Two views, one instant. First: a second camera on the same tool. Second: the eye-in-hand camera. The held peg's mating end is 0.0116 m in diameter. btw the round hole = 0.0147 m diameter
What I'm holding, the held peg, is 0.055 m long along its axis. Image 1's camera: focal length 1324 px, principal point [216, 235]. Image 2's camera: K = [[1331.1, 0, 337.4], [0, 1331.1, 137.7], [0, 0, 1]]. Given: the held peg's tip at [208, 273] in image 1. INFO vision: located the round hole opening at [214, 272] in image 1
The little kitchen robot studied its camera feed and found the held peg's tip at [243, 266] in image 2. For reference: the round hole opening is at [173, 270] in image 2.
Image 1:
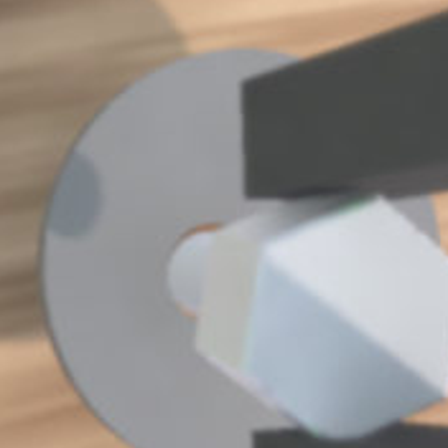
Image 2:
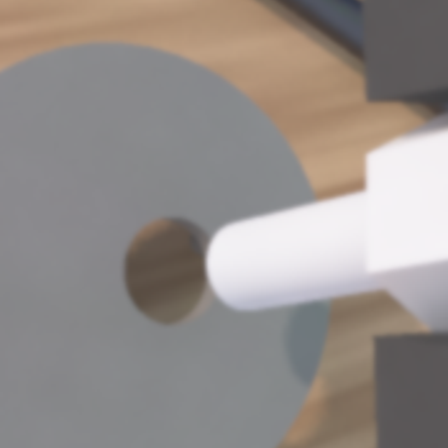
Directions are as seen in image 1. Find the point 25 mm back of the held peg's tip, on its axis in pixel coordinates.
[264, 292]

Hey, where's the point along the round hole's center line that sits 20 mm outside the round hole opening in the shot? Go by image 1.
[272, 274]

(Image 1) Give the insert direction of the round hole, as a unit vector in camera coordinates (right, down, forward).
[-0.39, 0.01, 0.92]

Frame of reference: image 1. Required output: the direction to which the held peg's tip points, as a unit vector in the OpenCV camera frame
[-0.27, -0.06, 0.96]

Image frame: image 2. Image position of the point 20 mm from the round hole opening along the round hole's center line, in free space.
[246, 264]

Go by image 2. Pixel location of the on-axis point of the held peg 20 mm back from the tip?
[341, 246]

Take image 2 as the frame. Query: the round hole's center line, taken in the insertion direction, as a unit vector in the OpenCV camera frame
[-0.55, 0.12, 0.82]

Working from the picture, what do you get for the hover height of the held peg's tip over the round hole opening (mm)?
10

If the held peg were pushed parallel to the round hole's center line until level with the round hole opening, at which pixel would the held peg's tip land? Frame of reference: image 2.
[207, 269]

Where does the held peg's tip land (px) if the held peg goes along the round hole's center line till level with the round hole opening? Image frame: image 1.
[181, 272]

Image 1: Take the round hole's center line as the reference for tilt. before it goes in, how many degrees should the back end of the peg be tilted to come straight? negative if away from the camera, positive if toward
-7°

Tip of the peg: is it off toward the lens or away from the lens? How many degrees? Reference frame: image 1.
Away from the lens, 7°

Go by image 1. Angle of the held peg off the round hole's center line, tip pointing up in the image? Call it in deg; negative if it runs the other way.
4

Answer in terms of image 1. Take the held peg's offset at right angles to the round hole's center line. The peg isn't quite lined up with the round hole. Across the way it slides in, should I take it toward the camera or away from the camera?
away

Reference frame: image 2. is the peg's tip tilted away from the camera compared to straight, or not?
no

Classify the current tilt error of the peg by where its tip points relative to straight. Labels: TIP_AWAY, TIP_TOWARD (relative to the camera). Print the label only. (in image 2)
TIP_TOWARD

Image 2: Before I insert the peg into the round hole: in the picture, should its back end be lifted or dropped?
Dropped
